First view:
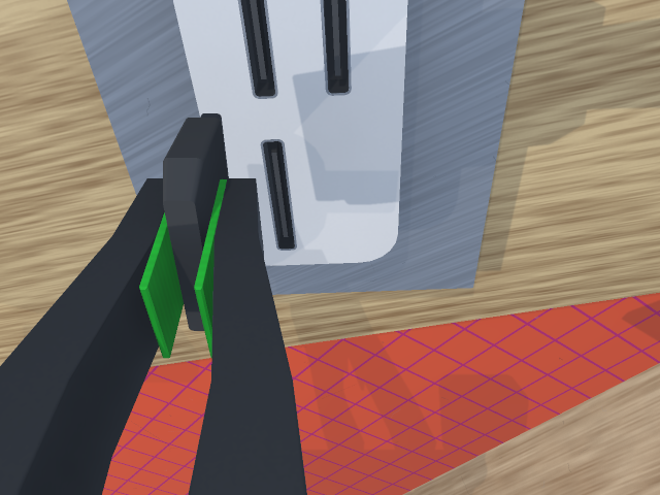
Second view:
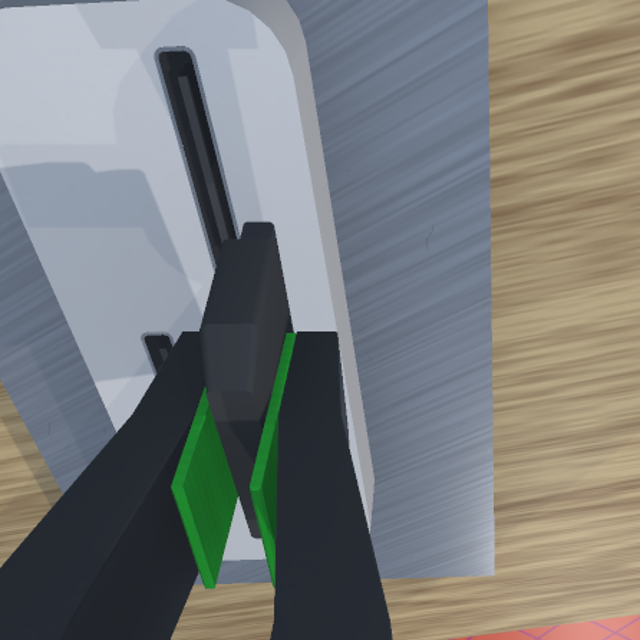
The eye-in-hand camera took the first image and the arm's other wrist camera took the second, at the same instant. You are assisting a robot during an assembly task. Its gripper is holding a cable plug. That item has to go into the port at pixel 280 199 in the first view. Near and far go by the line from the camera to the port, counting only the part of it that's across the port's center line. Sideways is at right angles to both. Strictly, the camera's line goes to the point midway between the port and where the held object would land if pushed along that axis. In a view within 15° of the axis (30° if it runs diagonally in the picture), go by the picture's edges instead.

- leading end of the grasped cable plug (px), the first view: [220, 187]
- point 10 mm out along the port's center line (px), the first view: [277, 224]
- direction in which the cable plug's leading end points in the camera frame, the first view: [0.02, -0.60, 0.80]
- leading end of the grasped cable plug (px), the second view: [277, 318]
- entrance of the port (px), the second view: [205, 172]
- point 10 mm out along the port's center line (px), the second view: [190, 204]
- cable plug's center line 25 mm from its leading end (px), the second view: [256, 447]
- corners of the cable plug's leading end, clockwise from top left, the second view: [242, 220], [273, 220], [306, 397], [281, 398]
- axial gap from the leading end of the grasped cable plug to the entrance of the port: 15.5 mm
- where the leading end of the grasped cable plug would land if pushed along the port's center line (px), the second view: [292, 263]
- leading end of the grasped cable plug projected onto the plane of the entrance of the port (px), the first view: [230, 147]
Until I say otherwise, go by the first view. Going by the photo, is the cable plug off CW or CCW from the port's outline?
It's off 3° CW.
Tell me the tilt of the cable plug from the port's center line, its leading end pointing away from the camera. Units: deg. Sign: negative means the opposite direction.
6
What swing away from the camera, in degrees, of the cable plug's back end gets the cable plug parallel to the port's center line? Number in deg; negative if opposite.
6
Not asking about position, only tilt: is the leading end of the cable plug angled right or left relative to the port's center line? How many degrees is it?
right, 3°
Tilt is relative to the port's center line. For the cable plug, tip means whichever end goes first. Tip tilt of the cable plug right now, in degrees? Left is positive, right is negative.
-3°
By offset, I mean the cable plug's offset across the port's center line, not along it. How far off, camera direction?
12.8 mm too close to the camera.
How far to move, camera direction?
12.8 mm away from the camera.
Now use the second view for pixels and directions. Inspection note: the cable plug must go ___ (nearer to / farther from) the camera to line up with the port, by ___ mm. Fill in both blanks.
Nearer to, 9.1 mm
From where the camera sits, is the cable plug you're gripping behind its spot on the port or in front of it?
Behind
